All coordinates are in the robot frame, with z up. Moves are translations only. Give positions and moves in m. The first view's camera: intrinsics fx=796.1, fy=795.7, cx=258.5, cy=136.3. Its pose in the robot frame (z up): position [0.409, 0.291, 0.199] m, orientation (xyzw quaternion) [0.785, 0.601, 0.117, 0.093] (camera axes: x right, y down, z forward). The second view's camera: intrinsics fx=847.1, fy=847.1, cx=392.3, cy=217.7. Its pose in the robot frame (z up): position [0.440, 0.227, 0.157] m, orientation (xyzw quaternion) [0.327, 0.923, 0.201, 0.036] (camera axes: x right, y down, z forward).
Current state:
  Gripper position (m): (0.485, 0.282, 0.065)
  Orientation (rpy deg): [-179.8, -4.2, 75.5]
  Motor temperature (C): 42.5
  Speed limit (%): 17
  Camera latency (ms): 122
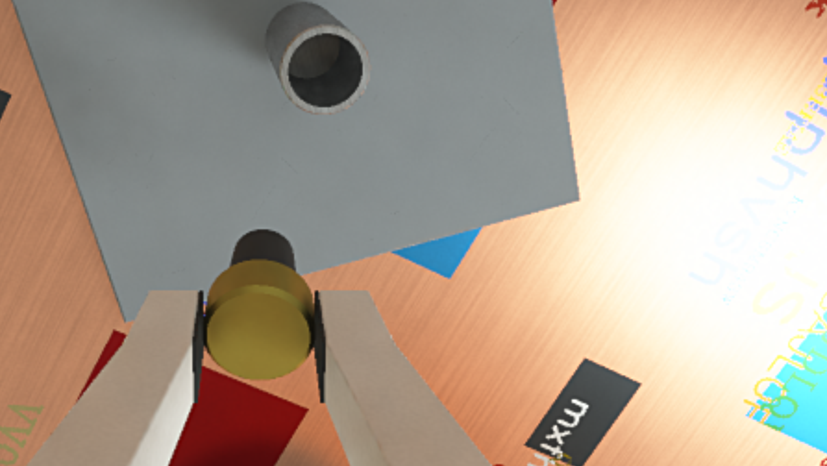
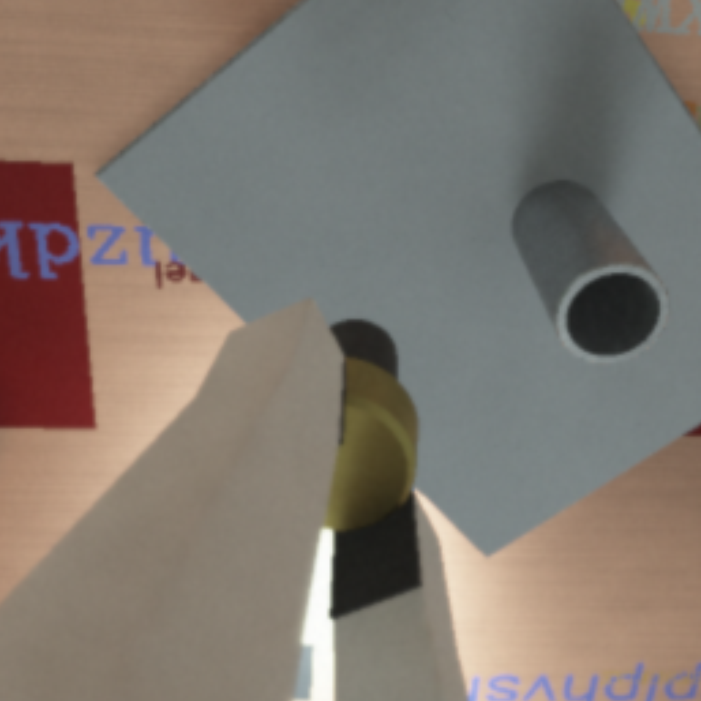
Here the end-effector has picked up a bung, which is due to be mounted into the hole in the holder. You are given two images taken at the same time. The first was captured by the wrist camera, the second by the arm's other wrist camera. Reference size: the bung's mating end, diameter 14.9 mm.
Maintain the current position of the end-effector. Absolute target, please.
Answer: (0.485, 0.282, 0.065)
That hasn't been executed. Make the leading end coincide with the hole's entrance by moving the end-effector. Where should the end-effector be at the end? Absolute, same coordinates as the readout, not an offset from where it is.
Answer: (0.450, 0.304, 0.062)
